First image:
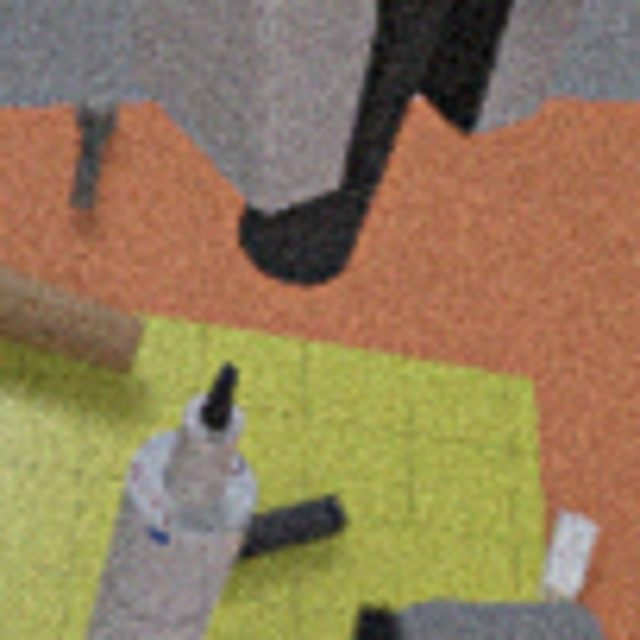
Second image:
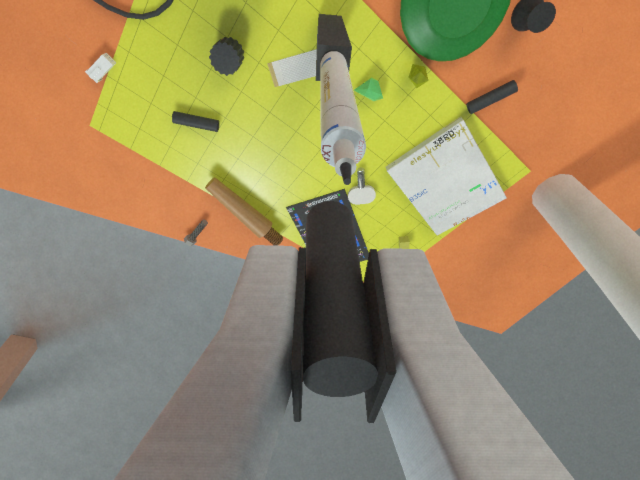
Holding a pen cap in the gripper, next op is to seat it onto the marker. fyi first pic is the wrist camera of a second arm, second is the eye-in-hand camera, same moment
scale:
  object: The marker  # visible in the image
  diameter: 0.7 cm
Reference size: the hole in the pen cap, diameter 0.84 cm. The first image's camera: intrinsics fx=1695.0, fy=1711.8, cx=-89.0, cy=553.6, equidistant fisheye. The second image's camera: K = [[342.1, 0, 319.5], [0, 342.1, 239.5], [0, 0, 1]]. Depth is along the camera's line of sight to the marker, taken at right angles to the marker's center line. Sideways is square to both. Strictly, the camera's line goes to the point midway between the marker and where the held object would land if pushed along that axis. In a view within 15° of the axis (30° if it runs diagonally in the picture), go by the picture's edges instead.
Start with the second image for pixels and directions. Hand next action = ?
Move the pen cap 5 mm to the right and 1 mm toward the viewer. Then guide it straight on.
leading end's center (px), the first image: (293, 241)
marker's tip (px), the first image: (229, 370)
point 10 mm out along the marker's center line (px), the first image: (249, 308)
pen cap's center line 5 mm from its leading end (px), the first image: (305, 207)
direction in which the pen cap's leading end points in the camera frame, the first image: [-0.04, 0.47, 0.88]
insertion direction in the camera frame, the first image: [-0.04, 0.51, 0.86]
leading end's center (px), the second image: (329, 220)
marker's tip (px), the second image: (347, 181)
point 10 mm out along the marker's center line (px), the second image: (349, 202)
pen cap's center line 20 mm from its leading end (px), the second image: (333, 277)
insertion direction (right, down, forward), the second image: [0.00, -0.65, 0.76]
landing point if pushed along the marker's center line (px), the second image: (328, 186)
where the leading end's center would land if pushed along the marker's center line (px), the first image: (261, 340)
